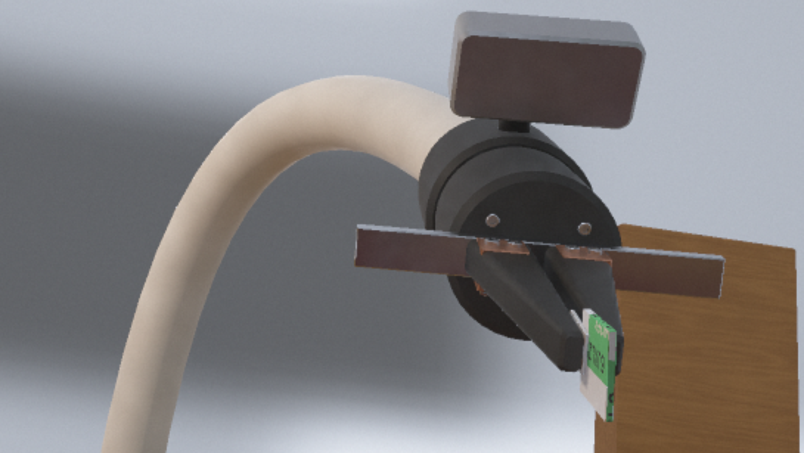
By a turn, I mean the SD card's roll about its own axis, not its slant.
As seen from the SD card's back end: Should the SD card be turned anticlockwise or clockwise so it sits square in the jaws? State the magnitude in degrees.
Anticlockwise, 3°
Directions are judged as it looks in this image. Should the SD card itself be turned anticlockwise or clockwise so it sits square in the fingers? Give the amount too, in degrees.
Clockwise, 3°
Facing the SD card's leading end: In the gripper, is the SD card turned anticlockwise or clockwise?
Anticlockwise
